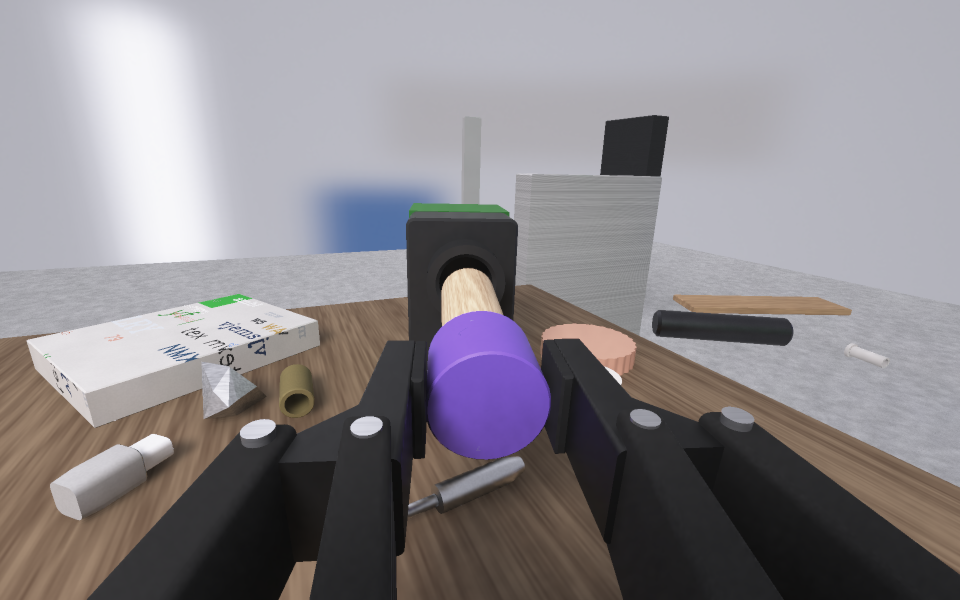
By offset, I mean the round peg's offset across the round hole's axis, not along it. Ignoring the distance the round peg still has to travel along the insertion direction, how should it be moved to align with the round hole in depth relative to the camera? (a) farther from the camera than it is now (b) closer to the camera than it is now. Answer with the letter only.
b
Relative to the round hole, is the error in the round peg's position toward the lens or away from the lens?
Away from the lens
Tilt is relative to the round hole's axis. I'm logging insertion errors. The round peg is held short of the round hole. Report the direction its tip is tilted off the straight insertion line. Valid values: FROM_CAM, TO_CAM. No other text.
TO_CAM
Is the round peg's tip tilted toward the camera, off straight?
Yes.
